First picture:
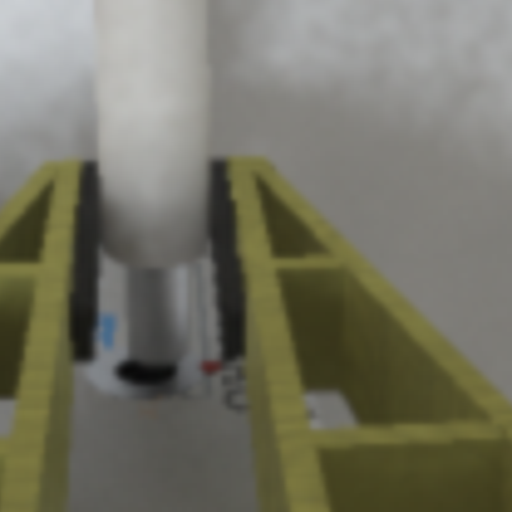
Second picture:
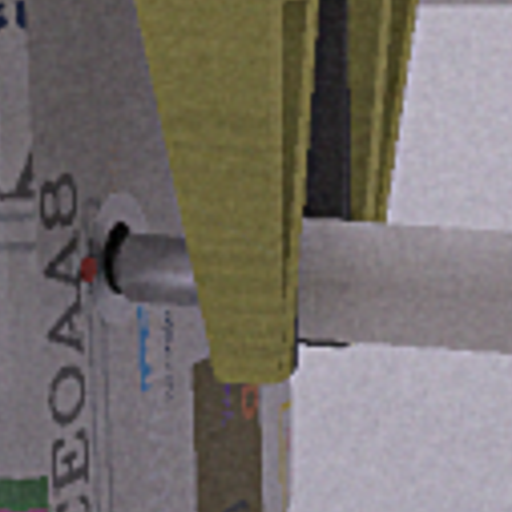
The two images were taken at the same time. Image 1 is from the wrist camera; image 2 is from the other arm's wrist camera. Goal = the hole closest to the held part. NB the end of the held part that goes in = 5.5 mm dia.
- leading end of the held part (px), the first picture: (158, 358)
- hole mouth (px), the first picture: (146, 370)
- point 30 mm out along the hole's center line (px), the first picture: (137, 53)
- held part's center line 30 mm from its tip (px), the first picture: (151, 39)
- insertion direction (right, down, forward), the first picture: [0.02, 0.96, 0.26]
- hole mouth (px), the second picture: (118, 258)
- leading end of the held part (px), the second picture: (124, 266)
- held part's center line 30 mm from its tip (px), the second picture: (480, 290)
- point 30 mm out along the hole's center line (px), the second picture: (473, 281)
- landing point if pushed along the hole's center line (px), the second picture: (112, 266)
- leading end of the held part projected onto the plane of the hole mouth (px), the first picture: (159, 368)
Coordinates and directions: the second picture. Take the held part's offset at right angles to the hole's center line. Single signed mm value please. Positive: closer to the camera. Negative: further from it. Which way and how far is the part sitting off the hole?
1.0
